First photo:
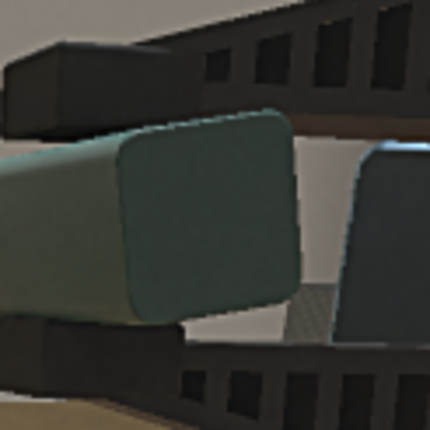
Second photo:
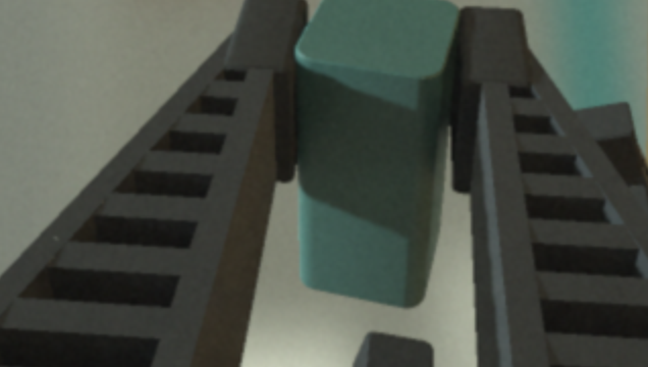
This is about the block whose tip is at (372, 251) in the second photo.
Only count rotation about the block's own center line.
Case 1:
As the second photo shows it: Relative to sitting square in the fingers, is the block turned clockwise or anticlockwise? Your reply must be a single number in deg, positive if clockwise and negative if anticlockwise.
10
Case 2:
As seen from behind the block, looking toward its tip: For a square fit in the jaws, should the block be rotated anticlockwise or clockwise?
anticlockwise
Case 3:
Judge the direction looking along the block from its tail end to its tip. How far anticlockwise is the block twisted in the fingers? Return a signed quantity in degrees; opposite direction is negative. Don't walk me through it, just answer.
-10
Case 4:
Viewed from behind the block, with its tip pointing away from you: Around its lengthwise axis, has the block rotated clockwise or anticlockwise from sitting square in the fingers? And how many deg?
10° clockwise
